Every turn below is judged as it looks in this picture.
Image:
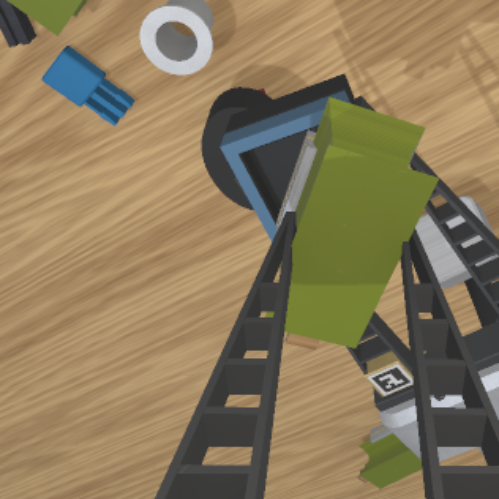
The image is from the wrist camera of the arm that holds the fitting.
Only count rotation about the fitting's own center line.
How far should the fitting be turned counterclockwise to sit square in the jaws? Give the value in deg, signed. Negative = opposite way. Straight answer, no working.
19
